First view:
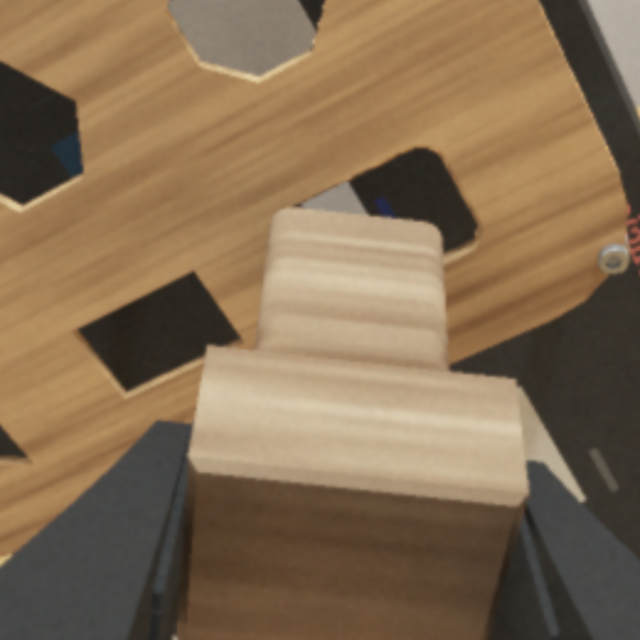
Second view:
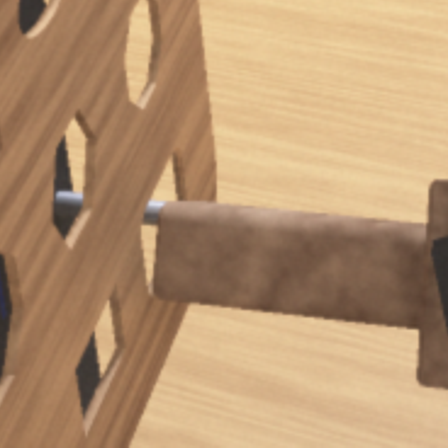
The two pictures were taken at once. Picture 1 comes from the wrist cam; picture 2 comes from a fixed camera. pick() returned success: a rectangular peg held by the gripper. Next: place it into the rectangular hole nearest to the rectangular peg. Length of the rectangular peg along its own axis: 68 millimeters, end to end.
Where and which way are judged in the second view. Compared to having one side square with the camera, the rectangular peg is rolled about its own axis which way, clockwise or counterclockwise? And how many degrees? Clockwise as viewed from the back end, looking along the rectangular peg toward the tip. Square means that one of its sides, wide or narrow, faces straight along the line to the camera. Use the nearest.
3° counterclockwise

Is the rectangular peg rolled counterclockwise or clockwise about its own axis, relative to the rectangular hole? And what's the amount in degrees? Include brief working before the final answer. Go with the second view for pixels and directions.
Across its tip, its midline runs from (169, 291) to (176, 205)
Matched to the rectangular hole, that would run from (177, 282) to (168, 213)
So it's rolled about 36° clockwise
So: 36° clockwise

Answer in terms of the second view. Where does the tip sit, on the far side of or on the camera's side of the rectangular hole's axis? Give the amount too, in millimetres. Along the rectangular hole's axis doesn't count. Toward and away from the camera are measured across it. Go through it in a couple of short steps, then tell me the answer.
The second view: tip at (173, 248), rectangular hole at (165, 220)
The first view: tip at (351, 265), rectangular hole at (381, 229)
Let g be the gap along the axis, d the offset away from the second view's camera, and s the offset downward in the second view
s ≈ 4.7 mm
In the second view it looks 1.8 mm out along the axis: 0.96 g + 0.28 d = 1.8
In the first view it looks -4.2 mm across the axis (right is positive): 0.98 d - 0.19 s = -4.2
Solving: g = 2.9 mm, d = -3.4 mm
So: 3.4 mm to the camera's side

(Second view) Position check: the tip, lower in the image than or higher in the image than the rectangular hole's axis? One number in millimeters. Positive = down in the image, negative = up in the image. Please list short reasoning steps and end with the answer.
Tip at (173, 248), rectangular hole at (165, 220)
Gap along the axis ≈ 2.9 mm
Pushed straight in, it lands at (157, 246)
Its miss has a component of 26.6 px down in the image
Scale that way ≈ 5.67 px/mm
Offset = 26.6 / 5.67 = 4.7 mm
So: 4.7
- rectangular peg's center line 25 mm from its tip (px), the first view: (347, 367)
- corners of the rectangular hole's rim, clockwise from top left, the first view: (276, 218), (431, 141), (486, 240), (336, 310)
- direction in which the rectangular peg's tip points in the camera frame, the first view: [0.06, -0.65, 0.76]
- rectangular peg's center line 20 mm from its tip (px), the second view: (283, 260)
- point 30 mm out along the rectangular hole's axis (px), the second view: (330, 237)
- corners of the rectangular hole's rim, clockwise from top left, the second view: (179, 143), (188, 218), (151, 300), (140, 222)
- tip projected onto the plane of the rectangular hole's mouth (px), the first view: (351, 254)
